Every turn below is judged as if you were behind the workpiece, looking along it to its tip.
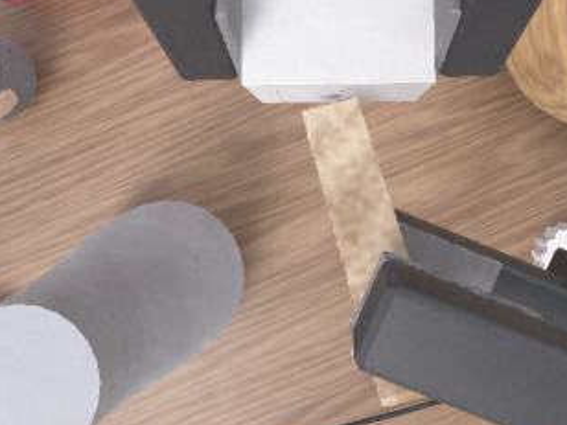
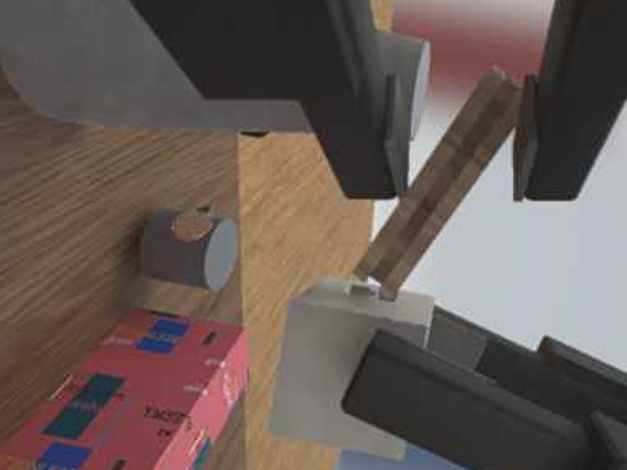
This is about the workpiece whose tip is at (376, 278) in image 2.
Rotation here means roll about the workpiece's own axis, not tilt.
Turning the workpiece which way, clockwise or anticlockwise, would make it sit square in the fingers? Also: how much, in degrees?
anticlockwise, 6°

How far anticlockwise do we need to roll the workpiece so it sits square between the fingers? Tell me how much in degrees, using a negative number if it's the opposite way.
6
